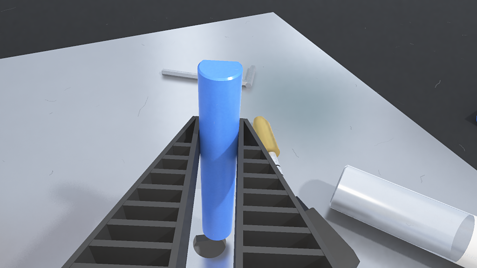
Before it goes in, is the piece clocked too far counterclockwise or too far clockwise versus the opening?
clockwise
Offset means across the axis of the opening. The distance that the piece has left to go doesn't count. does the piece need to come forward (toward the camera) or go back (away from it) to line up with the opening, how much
forward, 2.3 mm
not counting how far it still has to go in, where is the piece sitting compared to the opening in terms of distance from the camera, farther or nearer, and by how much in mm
farther, 2.3 mm
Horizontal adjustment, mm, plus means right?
-3.4 mm
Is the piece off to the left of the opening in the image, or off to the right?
It's off to the right.
